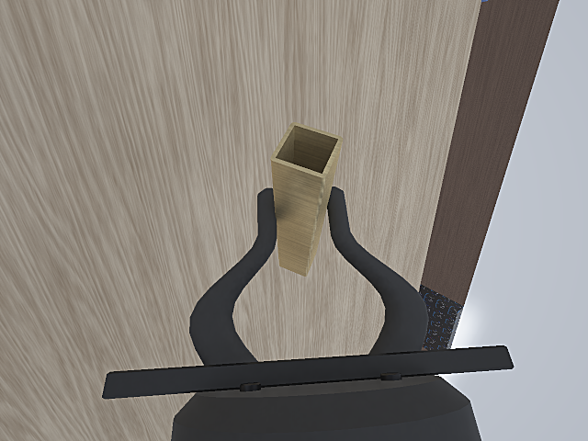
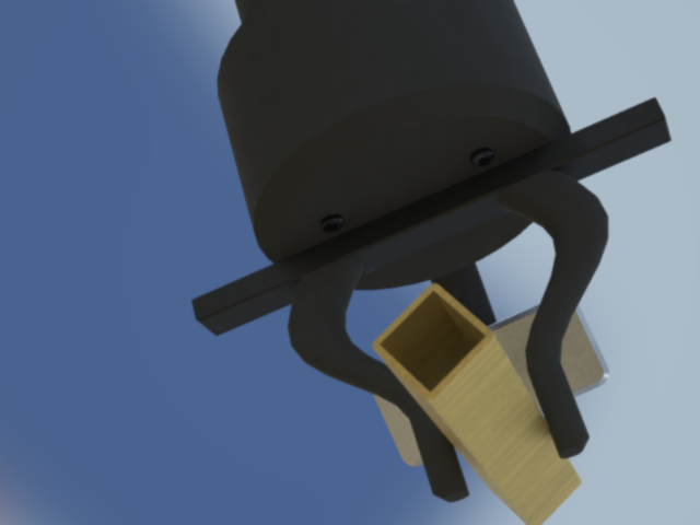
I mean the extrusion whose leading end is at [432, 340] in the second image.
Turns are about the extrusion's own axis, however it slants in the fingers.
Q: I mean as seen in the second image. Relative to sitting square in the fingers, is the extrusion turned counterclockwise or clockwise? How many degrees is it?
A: counterclockwise, 26°

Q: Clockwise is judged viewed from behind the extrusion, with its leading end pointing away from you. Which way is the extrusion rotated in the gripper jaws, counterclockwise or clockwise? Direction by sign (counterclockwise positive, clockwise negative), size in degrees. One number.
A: -26

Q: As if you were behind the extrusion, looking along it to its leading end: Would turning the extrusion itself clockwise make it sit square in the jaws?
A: no

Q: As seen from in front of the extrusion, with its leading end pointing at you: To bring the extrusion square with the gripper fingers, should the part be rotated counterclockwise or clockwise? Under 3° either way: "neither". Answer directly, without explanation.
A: clockwise
